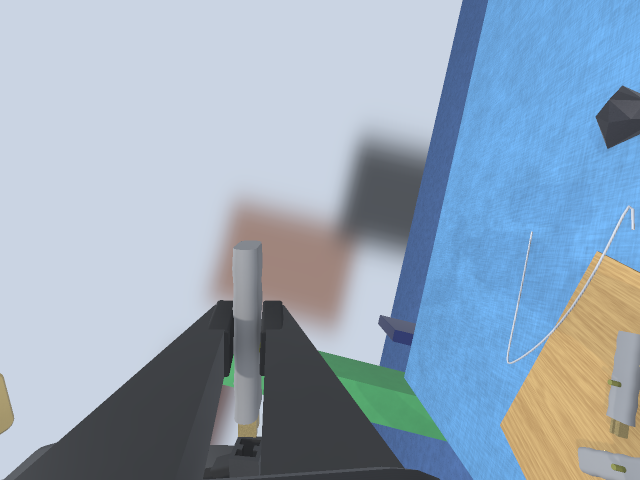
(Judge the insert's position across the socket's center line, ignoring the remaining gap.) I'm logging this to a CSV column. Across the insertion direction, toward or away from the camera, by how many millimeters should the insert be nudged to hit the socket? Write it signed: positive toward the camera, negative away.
3.9

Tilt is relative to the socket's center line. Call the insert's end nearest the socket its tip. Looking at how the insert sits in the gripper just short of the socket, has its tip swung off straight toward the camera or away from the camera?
Its tip has swung 2° toward the camera.

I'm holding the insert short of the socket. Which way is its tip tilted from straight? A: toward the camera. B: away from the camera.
A

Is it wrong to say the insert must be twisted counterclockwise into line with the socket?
Yes

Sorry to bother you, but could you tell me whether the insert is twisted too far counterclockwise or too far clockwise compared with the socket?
Counterclockwise

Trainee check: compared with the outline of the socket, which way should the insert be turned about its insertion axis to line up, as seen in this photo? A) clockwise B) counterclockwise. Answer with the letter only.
A

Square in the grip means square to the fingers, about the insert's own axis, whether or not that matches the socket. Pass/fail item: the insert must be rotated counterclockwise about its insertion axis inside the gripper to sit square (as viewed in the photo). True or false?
True

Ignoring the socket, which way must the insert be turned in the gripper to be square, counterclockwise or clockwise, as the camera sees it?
It must be turned counterclockwise in the gripper.
